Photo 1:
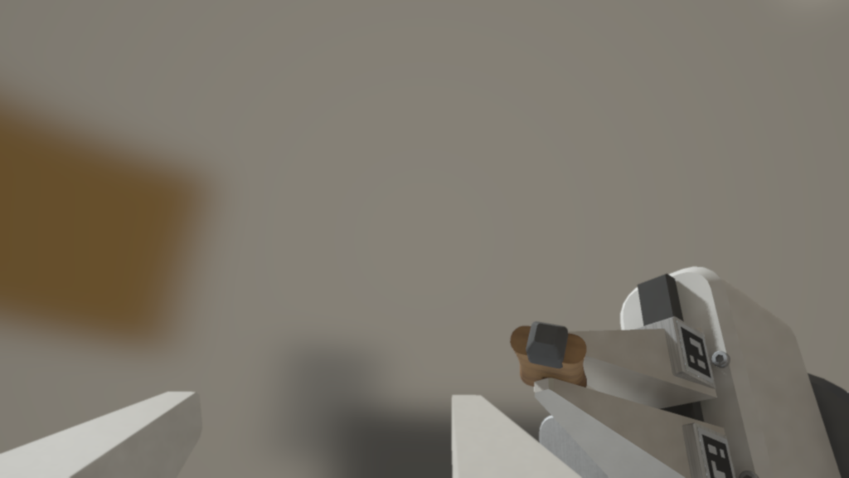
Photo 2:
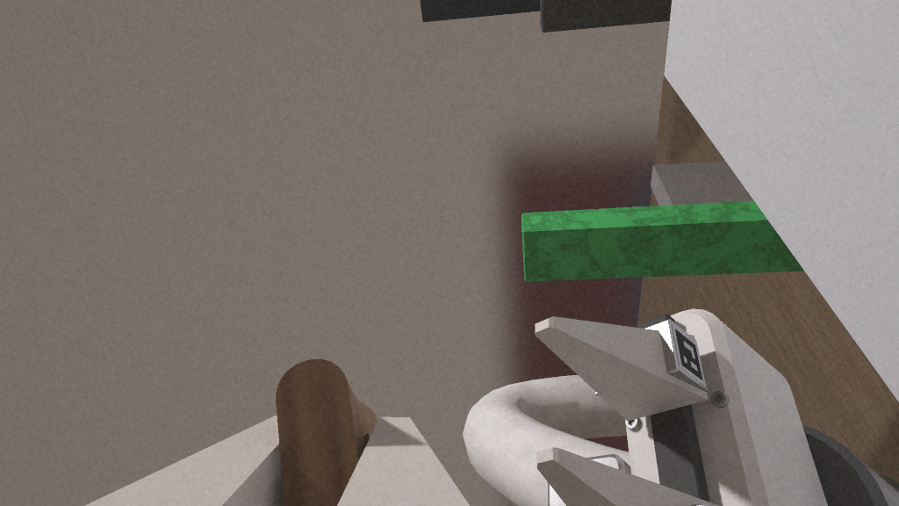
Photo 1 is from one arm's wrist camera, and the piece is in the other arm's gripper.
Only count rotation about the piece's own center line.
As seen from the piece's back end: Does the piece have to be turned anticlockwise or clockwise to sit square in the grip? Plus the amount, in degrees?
Clockwise, 13°

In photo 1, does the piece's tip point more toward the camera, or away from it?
Toward

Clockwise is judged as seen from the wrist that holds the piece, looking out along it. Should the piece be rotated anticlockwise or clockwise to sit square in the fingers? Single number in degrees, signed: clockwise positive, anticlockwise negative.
13

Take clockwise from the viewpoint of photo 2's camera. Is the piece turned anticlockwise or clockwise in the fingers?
Anticlockwise
